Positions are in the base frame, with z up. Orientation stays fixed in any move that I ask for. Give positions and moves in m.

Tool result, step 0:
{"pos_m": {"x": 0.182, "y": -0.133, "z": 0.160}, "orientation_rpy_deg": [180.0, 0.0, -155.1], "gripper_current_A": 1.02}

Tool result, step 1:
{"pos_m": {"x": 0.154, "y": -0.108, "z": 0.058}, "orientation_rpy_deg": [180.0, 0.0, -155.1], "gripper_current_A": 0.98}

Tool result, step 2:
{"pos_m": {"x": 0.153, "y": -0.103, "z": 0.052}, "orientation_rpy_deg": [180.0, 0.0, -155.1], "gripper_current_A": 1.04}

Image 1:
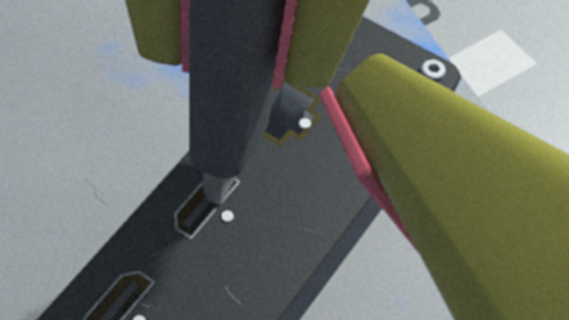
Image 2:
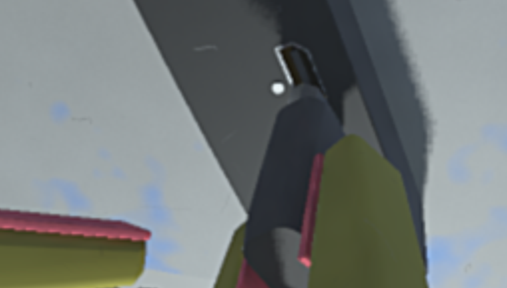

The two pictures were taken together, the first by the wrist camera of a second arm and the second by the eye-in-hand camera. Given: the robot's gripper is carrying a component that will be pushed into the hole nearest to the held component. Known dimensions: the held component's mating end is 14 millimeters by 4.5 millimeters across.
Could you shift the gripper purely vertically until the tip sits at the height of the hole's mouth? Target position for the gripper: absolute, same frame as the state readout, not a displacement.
{"x": 0.153, "y": -0.103, "z": 0.052}
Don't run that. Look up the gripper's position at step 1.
{"x": 0.154, "y": -0.108, "z": 0.058}
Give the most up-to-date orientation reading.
[180.0, 0.0, -155.1]
